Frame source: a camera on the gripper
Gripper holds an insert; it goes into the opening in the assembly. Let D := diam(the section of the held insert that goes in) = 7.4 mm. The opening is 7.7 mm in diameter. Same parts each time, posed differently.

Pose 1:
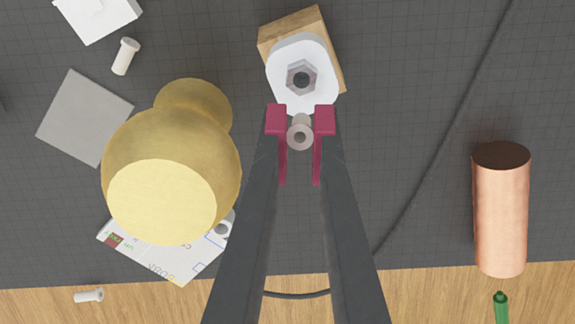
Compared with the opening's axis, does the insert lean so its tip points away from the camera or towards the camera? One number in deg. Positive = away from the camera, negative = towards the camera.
4

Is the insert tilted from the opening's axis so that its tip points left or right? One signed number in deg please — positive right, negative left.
2

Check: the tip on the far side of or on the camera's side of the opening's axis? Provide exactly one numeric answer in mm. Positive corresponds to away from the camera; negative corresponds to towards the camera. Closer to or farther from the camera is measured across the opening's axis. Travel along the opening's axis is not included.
7.9
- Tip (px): (301, 121)
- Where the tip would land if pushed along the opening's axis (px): (301, 97)

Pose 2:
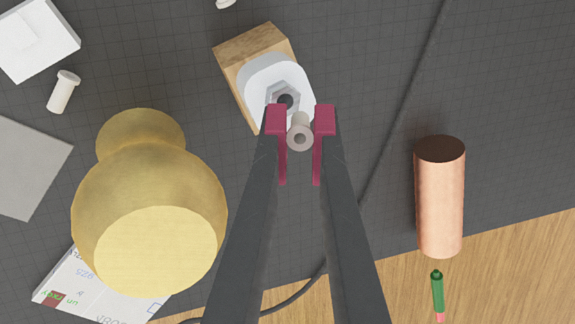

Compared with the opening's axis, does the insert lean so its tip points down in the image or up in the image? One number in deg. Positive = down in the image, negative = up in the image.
0

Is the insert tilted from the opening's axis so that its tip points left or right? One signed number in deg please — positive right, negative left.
18

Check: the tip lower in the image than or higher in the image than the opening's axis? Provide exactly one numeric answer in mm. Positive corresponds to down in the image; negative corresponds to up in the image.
0.0
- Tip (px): (300, 119)
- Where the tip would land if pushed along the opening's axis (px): (285, 102)

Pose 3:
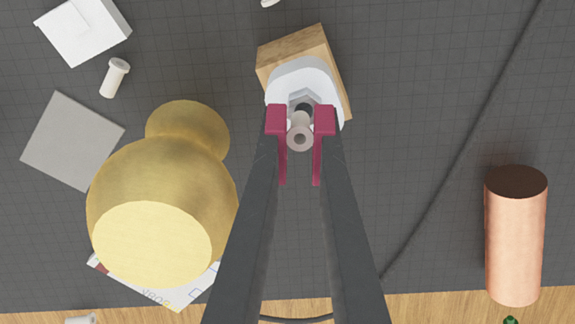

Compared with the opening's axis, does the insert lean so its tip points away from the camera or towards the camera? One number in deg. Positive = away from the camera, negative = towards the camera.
0

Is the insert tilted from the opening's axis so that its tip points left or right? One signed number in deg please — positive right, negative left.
0

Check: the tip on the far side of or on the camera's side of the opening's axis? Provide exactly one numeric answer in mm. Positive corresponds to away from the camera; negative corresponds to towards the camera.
0.8
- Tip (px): (300, 119)
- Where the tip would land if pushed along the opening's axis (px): (300, 113)

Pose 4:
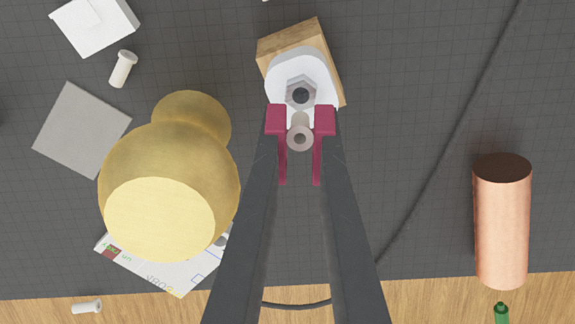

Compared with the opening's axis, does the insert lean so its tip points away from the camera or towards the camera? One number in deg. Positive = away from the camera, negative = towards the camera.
0

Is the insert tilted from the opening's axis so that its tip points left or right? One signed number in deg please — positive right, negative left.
0

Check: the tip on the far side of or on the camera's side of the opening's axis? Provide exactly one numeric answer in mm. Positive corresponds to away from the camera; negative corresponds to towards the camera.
1.9
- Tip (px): (300, 119)
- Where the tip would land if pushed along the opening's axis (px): (300, 99)

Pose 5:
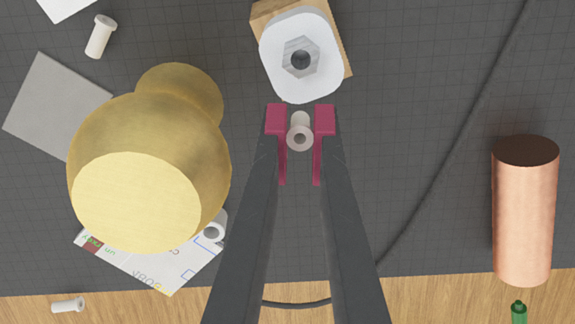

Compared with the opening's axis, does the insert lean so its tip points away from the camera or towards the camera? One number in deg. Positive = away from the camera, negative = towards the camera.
0

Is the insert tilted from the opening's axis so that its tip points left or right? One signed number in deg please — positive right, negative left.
0

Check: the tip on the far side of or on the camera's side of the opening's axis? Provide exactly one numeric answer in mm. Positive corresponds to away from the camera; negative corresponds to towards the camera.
23.1
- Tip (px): (300, 119)
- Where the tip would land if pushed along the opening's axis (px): (300, 117)

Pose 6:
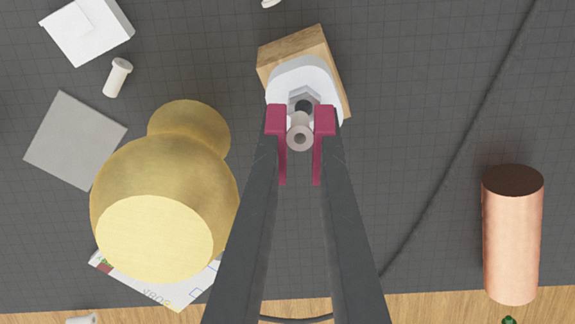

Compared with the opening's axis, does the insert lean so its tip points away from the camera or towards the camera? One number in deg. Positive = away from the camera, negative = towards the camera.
0

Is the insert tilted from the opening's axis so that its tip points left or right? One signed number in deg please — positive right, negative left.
0

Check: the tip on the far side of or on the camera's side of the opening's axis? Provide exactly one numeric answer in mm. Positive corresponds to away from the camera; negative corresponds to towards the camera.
0.8
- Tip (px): (300, 119)
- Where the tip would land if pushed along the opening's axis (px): (300, 110)

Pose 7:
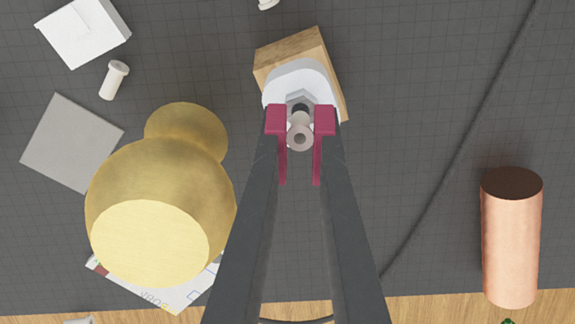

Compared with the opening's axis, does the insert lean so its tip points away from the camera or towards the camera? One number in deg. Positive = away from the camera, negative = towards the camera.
0

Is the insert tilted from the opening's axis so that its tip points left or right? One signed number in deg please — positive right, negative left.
0

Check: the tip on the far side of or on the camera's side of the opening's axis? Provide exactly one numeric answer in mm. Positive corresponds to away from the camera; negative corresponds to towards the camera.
0.0
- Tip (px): (300, 119)
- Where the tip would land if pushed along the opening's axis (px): (300, 111)

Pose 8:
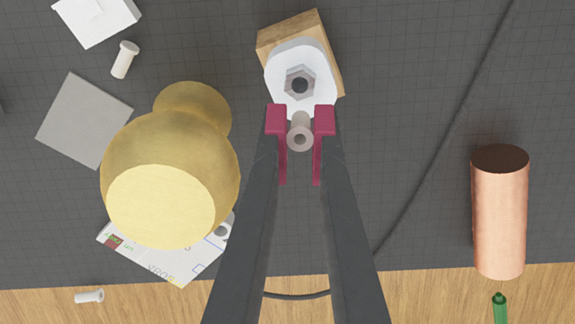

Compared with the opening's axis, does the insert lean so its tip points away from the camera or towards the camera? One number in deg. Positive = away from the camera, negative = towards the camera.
-1

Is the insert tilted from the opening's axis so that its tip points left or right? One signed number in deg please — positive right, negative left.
1

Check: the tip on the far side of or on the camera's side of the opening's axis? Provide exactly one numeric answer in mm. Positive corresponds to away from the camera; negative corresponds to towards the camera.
4.5
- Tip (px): (300, 118)
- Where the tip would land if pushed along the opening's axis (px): (301, 95)
